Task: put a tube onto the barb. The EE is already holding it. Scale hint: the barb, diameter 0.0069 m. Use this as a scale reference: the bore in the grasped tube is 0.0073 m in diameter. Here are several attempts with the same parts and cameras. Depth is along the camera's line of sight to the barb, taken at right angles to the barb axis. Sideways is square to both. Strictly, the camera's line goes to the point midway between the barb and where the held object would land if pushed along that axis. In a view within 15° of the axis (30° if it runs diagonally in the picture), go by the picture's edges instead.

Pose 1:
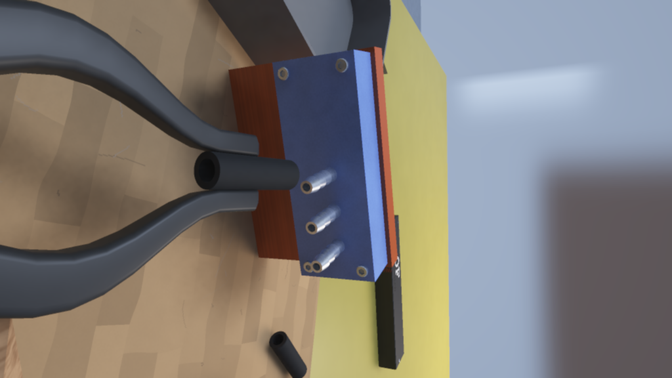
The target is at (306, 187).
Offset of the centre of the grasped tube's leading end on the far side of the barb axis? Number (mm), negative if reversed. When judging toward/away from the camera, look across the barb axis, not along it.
2.0
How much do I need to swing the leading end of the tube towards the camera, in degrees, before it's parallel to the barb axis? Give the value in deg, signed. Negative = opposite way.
-2

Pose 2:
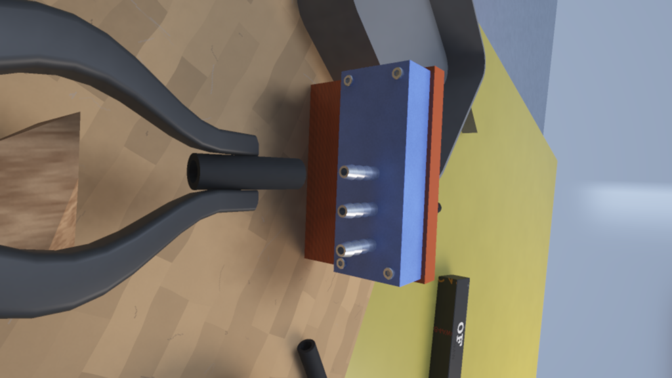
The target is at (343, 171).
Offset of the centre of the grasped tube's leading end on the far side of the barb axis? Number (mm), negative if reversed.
0.7
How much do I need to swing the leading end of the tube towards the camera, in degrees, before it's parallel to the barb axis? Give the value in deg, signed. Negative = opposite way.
-12

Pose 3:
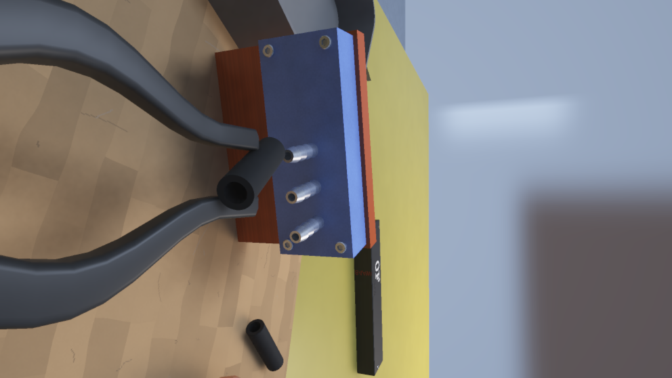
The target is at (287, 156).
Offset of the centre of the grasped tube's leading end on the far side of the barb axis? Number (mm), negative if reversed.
2.8
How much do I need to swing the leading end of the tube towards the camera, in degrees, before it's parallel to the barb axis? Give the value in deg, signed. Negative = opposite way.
10

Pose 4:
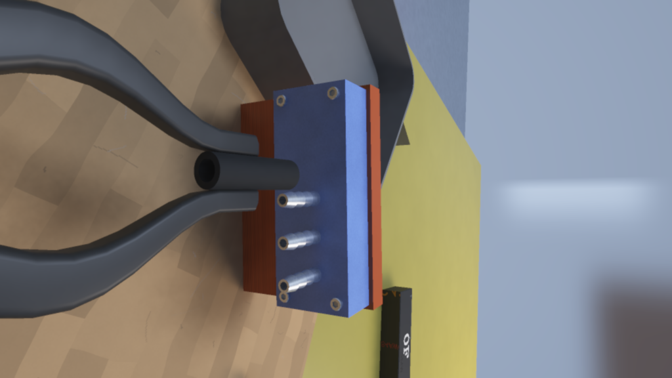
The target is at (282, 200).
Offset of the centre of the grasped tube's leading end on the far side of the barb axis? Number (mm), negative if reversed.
-4.5
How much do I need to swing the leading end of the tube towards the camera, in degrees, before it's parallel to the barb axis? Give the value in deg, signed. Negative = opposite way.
-2

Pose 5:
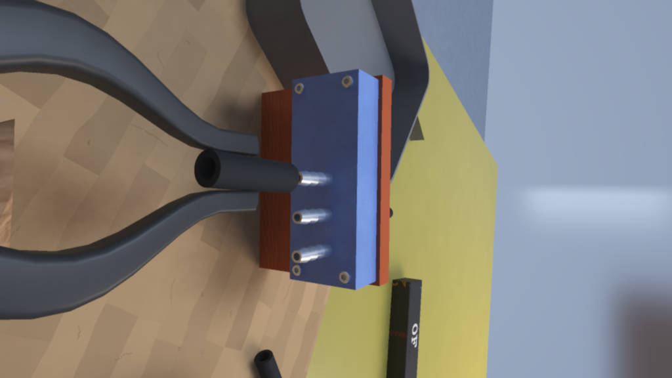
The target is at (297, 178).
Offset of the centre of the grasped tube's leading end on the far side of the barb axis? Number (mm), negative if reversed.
-8.0
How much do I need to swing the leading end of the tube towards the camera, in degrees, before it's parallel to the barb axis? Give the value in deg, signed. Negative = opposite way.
0

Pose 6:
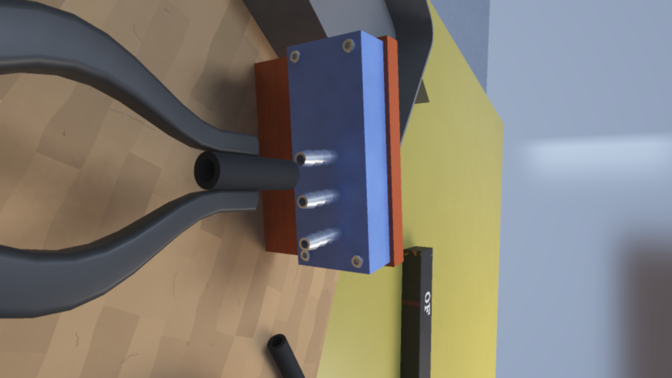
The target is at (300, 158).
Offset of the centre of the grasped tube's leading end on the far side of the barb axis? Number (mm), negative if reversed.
2.8
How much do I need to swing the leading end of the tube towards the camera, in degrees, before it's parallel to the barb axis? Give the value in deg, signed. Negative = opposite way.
1

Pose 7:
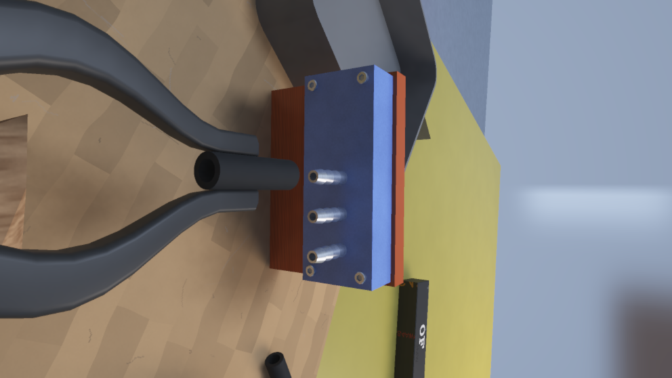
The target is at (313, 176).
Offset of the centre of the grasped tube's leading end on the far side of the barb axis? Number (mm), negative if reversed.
0.0
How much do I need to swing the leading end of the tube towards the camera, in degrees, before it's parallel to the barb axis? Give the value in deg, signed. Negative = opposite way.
0
